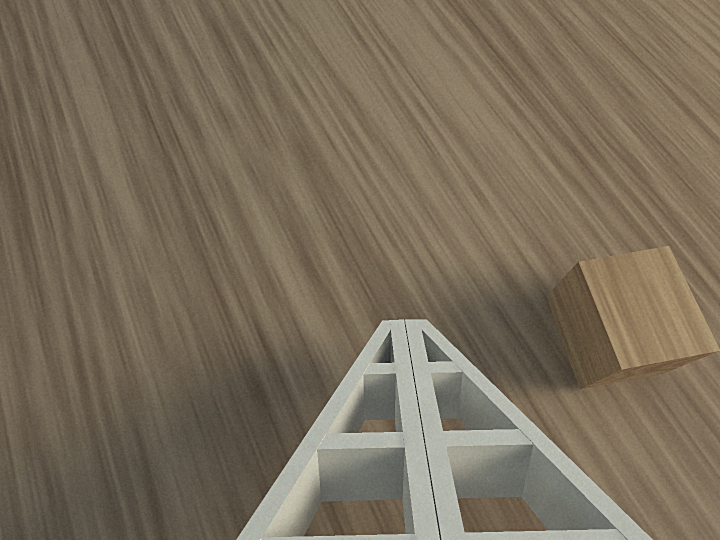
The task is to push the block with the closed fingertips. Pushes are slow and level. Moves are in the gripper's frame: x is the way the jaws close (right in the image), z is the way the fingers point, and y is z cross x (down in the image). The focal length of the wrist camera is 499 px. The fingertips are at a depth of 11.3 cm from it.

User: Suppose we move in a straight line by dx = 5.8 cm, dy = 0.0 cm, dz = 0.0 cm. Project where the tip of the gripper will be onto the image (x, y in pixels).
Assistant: [659, 335]

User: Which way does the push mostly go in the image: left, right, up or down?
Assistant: right

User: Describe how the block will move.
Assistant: It slides, and turns counterclockwise by about 50° (seen from above).
